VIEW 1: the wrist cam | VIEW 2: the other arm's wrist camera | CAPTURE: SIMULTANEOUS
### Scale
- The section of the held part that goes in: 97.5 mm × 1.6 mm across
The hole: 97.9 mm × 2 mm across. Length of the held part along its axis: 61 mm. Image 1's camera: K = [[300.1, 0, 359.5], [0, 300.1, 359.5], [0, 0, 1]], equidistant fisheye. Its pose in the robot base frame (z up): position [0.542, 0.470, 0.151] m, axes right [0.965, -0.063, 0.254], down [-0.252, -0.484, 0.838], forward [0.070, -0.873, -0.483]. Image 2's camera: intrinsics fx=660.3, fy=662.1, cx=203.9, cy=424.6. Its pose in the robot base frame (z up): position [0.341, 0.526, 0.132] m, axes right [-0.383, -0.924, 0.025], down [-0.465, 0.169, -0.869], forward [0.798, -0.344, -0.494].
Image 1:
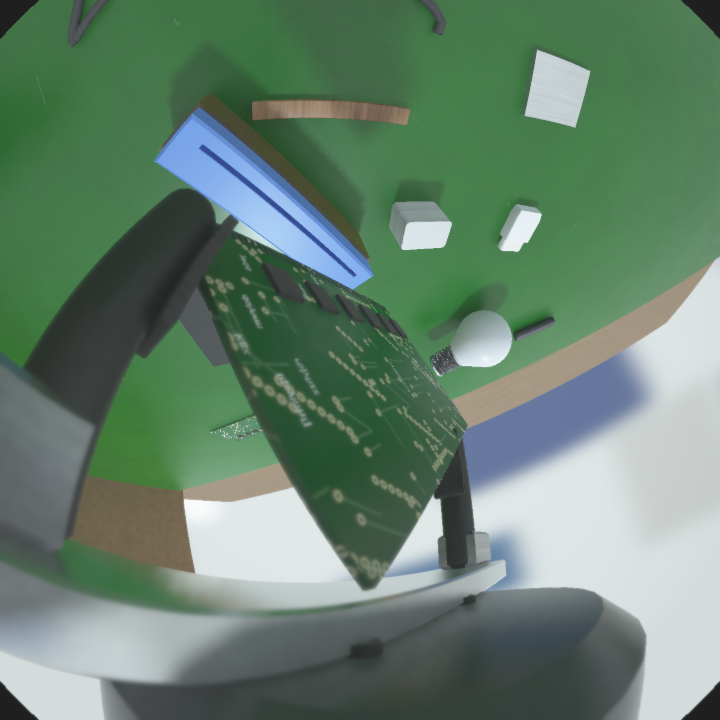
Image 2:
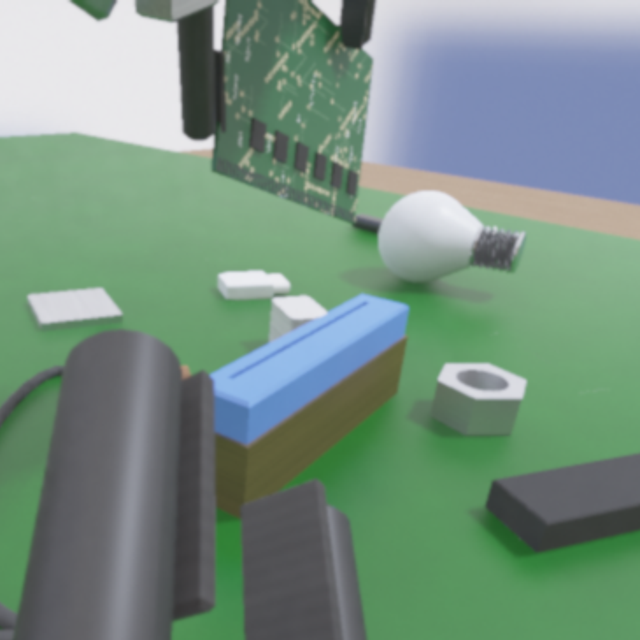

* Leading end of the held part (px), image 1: (324, 277)
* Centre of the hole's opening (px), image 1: (291, 219)
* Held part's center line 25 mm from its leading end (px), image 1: (370, 344)
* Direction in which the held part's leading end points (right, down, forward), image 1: [-0.53, -0.80, 0.28]
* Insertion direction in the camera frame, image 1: [-0.25, -0.84, 0.48]
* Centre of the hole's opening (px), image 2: (308, 334)
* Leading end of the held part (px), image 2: (295, 202)
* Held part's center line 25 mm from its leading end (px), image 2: (303, 124)
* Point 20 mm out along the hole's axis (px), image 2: (313, 281)
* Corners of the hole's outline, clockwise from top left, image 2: (231, 374), (362, 302), (367, 303), (236, 376)
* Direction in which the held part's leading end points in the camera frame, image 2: [-0.08, 0.98, 0.17]
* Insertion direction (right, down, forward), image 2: [-0.03, 0.87, 0.49]
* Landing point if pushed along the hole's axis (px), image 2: (283, 330)
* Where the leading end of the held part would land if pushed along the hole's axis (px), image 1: (304, 202)
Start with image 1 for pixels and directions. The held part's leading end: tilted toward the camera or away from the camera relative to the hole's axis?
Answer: Toward
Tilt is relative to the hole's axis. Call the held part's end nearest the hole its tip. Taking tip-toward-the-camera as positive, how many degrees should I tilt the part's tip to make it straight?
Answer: -11 degrees
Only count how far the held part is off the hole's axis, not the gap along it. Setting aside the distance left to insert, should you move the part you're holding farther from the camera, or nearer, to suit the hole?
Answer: Farther
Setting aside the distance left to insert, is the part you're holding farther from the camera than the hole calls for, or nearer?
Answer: Nearer
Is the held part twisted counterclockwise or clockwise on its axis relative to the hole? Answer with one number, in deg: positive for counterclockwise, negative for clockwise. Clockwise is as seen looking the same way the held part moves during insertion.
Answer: 1
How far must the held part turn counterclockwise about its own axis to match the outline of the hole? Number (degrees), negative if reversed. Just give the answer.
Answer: -1
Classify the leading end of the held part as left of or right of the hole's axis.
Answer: Right
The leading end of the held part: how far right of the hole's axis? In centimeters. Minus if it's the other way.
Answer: 0.66
